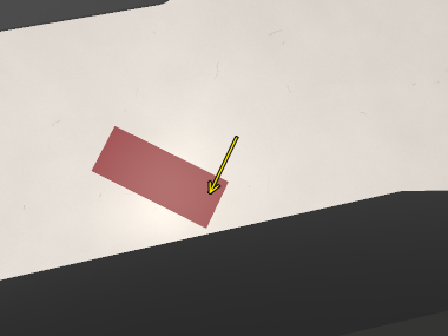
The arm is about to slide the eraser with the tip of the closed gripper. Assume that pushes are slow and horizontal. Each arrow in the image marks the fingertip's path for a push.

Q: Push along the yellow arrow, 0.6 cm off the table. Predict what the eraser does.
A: It slides, and turns clockwise by about 25° (seen from above).
